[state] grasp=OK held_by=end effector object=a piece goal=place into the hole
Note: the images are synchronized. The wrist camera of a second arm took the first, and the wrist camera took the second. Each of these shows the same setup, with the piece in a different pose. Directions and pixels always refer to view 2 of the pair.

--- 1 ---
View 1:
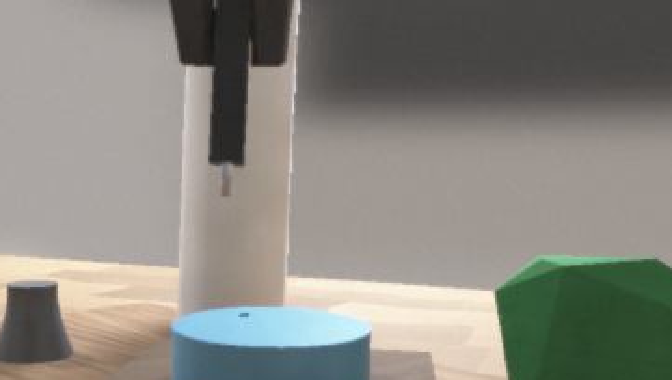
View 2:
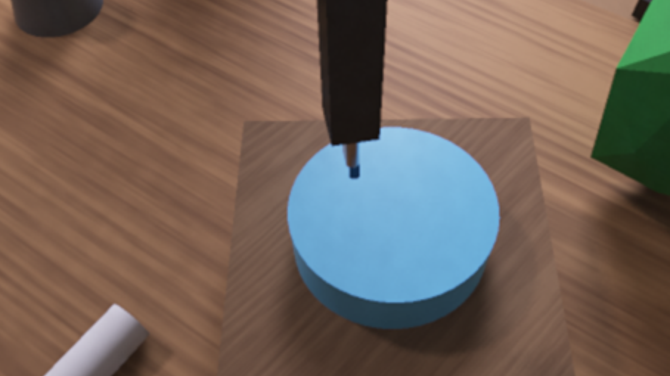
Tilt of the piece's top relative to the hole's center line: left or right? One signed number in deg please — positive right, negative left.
+1
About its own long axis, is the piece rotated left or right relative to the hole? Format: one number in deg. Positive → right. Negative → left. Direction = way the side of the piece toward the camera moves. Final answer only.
+11
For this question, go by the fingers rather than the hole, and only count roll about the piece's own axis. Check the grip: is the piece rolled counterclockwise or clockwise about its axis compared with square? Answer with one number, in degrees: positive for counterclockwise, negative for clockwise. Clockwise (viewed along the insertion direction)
+11

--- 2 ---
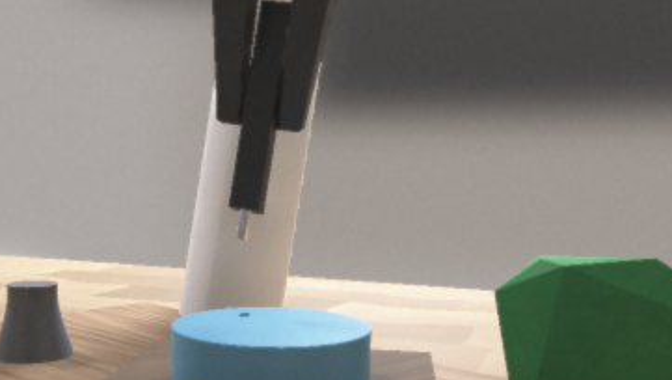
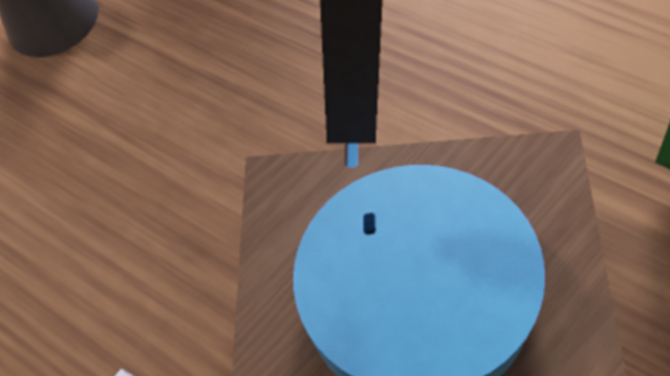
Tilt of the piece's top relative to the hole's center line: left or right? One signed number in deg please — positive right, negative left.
+8
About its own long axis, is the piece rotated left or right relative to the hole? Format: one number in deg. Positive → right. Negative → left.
0
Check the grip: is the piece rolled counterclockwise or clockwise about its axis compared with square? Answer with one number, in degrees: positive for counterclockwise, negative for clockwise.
0
